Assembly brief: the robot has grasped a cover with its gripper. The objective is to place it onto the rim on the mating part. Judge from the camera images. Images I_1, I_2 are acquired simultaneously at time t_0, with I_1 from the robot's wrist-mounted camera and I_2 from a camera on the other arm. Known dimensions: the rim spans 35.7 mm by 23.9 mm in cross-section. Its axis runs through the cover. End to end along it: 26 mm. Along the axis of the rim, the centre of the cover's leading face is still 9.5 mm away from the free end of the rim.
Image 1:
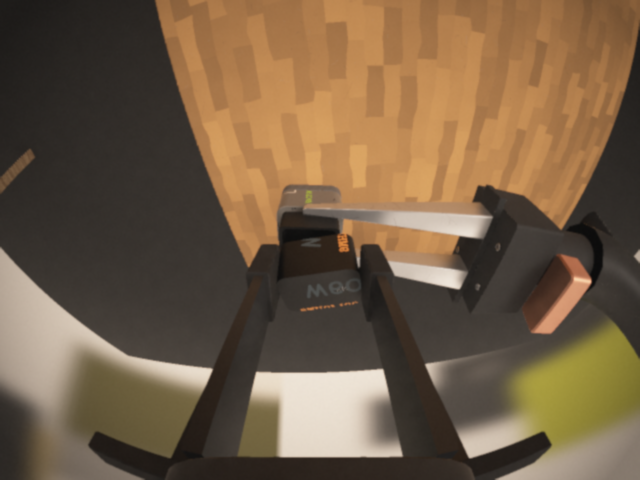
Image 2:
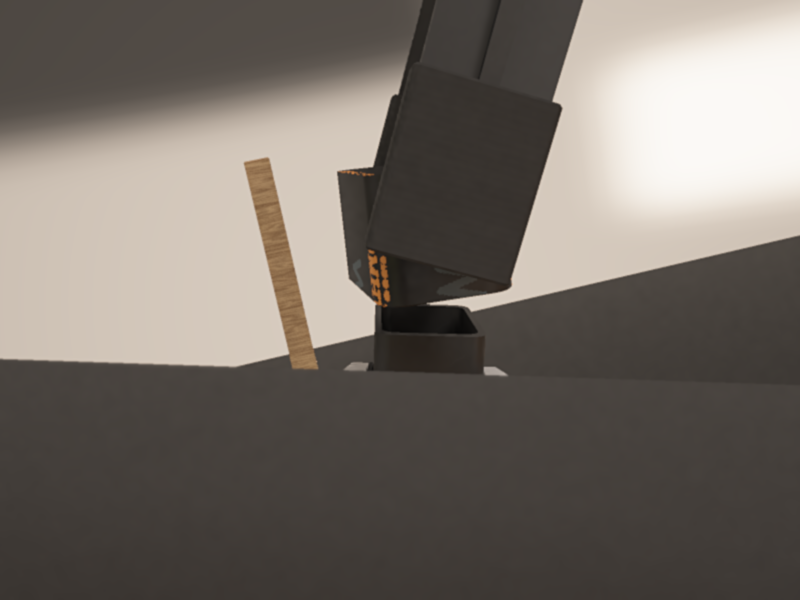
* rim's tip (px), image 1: x=308, y=244
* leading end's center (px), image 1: x=319, y=256
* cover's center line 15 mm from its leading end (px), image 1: x=320, y=276
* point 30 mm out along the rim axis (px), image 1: x=306, y=278
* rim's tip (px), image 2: x=425, y=318
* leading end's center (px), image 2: x=424, y=282
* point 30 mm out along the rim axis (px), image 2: x=431, y=188
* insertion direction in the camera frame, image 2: [-0.03, 0.98, 0.18]
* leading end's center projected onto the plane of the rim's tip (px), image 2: x=422, y=323
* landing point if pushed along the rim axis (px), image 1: x=319, y=246
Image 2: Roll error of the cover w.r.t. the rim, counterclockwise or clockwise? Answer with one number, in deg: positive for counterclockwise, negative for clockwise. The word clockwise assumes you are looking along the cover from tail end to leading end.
12.7
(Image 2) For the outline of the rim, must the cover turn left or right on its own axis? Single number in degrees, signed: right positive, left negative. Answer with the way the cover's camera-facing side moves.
-12.7
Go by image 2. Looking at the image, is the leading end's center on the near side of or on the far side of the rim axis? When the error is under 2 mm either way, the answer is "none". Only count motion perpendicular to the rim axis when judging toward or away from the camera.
near side
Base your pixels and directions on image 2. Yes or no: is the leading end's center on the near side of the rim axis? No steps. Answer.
yes
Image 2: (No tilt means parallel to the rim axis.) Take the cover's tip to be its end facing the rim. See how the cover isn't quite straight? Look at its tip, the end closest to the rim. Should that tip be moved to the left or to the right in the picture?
Left
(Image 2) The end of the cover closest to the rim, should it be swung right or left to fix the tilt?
It should be swung left.
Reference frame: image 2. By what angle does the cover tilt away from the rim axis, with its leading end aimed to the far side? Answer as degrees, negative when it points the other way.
3.0
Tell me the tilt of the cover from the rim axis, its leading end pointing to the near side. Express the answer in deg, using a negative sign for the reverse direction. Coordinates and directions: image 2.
-3.0
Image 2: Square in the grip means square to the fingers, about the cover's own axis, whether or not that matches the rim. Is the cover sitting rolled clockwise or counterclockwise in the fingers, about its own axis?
counterclockwise
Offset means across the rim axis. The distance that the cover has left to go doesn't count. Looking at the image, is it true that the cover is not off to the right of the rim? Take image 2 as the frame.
Yes
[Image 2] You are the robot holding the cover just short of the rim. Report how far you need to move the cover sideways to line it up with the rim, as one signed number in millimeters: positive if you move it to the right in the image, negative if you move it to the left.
+1 mm
